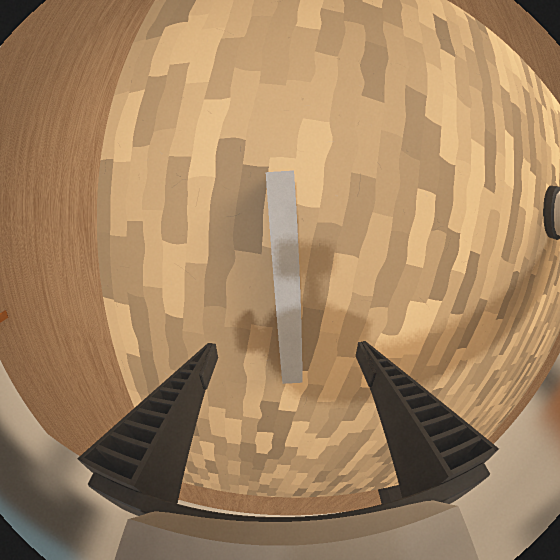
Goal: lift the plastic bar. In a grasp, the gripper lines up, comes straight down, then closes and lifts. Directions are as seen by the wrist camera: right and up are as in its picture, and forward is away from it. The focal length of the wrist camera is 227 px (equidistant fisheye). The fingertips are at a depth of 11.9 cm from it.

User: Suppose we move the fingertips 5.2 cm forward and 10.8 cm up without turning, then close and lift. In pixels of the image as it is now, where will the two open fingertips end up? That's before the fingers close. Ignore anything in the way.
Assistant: [236, 194] and [333, 194]

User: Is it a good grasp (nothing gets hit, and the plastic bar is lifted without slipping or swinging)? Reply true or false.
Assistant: true

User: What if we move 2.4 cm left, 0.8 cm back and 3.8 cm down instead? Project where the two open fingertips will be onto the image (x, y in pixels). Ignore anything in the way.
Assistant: [180, 410] and [313, 417]

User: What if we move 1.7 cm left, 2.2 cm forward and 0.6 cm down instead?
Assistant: [202, 347] and [320, 348]
